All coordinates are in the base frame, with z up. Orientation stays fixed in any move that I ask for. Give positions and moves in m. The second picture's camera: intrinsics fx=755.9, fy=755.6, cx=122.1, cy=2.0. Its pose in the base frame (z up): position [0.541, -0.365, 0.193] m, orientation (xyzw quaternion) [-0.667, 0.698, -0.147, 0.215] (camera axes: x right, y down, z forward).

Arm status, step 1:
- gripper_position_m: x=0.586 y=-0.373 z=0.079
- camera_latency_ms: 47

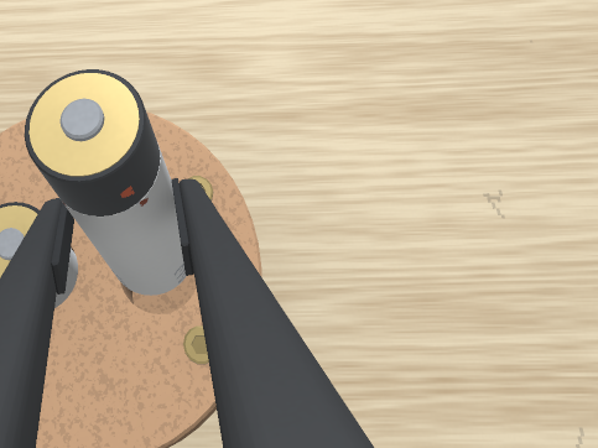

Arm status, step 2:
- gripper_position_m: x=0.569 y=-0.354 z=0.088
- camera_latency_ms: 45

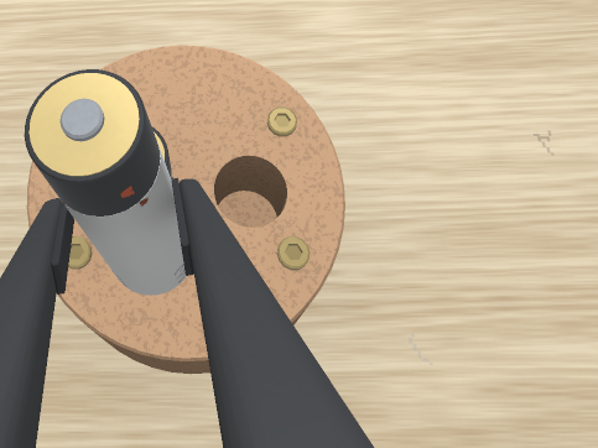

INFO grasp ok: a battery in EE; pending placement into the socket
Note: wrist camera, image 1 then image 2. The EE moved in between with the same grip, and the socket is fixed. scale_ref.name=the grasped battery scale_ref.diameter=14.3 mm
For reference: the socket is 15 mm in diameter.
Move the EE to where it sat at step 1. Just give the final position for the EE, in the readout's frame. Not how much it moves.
x=0.586 y=-0.373 z=0.079

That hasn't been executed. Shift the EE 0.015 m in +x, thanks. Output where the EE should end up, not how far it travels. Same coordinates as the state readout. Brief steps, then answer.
Now at x=0.569 y=-0.354 z=0.088
Move by x=0.015 y=0.000 z=0.000
x: 0.569 + 0.015 = 0.584
y: -0.354 + 0.000 = -0.354
z: 0.088 + 0.000 = 0.088
So: x=0.584 y=-0.354 z=0.088
